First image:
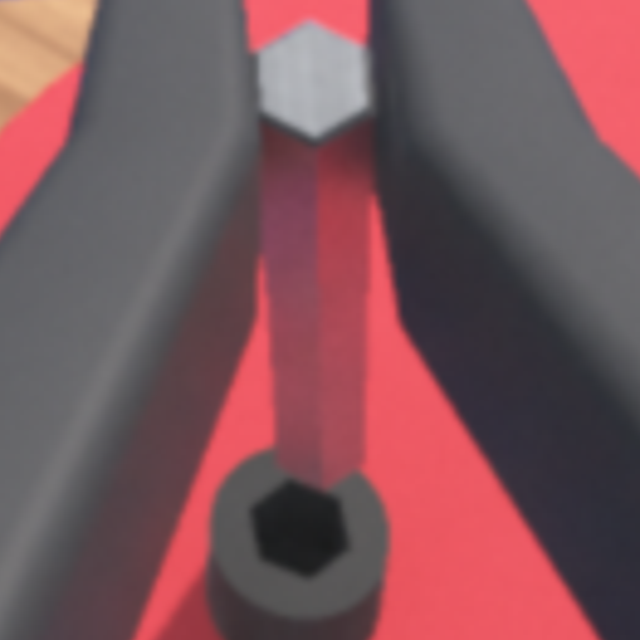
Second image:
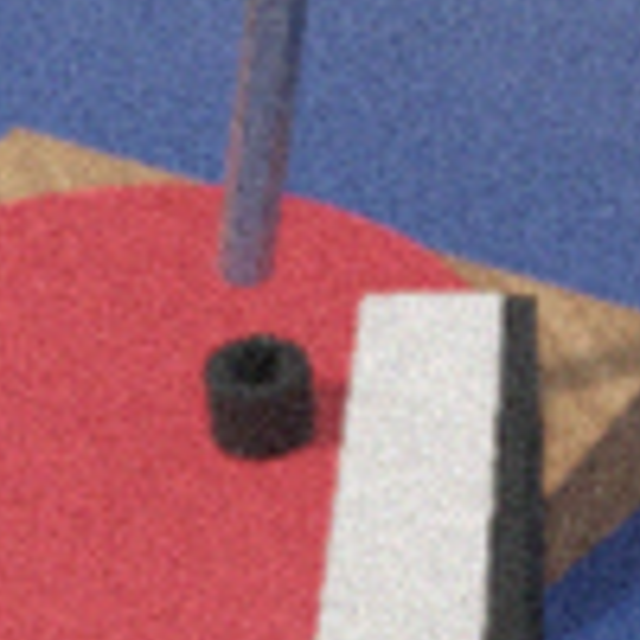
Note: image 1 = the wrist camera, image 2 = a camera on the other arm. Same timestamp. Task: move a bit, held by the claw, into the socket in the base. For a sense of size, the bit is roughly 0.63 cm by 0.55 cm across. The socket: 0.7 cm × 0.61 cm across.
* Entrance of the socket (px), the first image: (299, 528)
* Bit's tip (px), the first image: (319, 440)
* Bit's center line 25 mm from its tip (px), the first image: (316, 300)
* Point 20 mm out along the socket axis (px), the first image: (315, 362)
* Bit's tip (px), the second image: (243, 277)
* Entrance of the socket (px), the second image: (256, 366)
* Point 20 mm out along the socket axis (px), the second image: (239, 211)
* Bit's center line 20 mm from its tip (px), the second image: (264, 106)
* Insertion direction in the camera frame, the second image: [0.04, 0.81, 0.59]
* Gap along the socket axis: 11 mm
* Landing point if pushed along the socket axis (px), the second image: (253, 363)
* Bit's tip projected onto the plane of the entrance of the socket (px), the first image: (309, 530)

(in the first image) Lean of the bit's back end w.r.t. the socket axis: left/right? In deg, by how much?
2° left

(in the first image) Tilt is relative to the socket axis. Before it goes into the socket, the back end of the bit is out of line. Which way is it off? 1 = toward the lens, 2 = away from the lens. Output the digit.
1

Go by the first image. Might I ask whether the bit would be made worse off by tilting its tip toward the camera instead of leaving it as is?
No

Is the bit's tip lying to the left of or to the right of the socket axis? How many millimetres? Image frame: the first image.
1 mm right

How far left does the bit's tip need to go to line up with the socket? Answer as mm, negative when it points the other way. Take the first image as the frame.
1

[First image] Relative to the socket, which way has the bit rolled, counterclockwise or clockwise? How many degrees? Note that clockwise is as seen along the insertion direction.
7° clockwise
